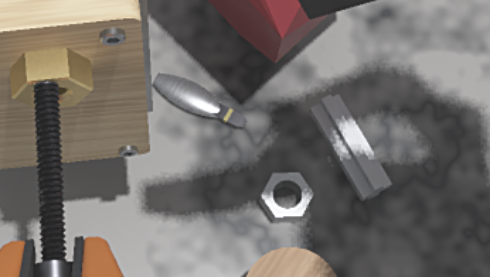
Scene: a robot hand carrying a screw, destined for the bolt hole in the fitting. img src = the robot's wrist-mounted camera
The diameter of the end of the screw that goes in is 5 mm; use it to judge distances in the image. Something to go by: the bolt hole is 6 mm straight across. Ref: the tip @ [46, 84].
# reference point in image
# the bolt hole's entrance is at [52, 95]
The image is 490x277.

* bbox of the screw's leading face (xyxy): [33, 80, 58, 88]
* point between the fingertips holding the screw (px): [55, 246]
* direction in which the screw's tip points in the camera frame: [-0.06, -0.99, 0.13]
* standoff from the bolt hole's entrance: 0.5 mm
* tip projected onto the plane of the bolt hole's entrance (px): [45, 82]
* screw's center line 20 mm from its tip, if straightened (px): [54, 185]
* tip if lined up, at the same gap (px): [52, 97]
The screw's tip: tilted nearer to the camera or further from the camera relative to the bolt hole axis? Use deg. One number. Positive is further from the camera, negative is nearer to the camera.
-5
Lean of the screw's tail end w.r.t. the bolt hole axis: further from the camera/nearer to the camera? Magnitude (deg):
5° further
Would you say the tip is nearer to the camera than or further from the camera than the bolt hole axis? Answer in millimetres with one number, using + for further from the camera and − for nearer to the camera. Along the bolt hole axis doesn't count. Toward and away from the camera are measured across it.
-6.4
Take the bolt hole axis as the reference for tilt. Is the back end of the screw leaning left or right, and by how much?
Left, 2°
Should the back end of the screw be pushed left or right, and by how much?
Right, 2°
